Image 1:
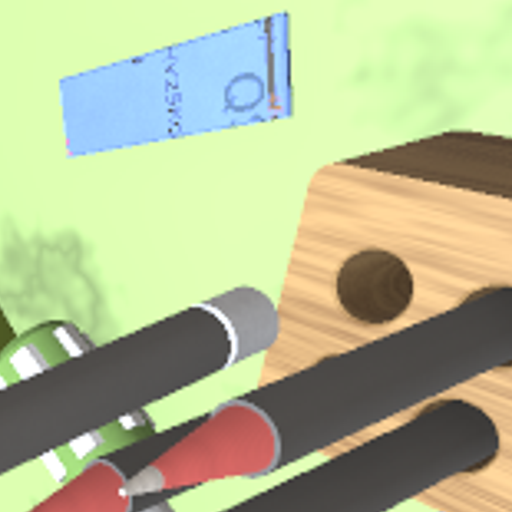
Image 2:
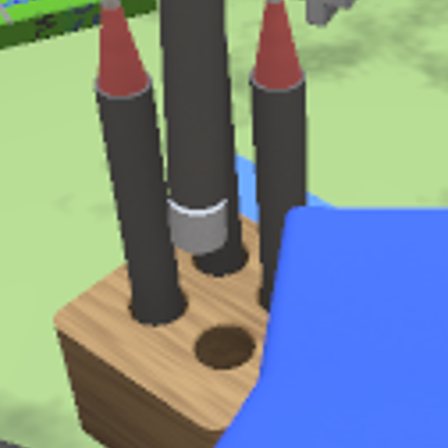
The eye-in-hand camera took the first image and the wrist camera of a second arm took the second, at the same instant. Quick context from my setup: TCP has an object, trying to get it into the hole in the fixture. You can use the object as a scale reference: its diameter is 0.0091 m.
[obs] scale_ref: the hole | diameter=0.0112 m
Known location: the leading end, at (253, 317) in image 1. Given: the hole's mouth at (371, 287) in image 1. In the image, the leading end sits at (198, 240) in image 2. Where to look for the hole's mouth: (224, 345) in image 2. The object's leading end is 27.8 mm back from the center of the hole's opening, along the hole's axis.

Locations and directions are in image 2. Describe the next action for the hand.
Tilt the object's rear end 3.7° to the left and 2.9° nearer to the camera, pivoting on its leading end. Move the object 3 mm to the right and 1 mm further from the camera. Then guide it straight in.
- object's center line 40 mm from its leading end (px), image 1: (18, 423)
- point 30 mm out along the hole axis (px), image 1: (233, 338)
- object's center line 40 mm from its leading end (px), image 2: (192, 20)
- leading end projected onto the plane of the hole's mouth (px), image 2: (211, 352)
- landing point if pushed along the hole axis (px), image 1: (381, 271)
